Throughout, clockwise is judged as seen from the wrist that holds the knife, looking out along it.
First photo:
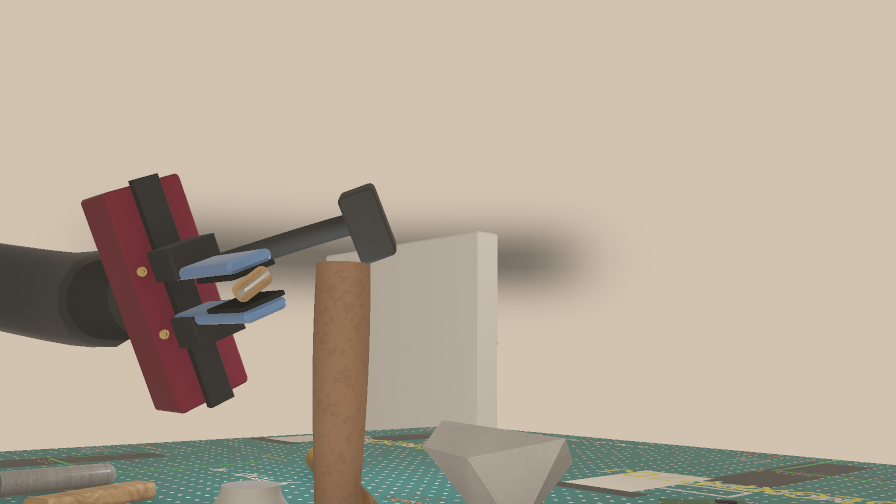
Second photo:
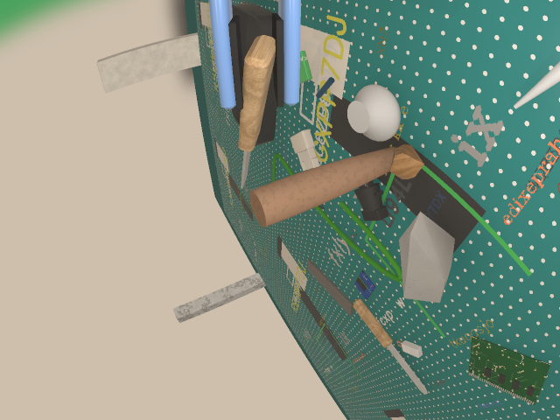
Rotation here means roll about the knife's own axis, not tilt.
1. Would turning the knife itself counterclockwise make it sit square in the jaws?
Yes
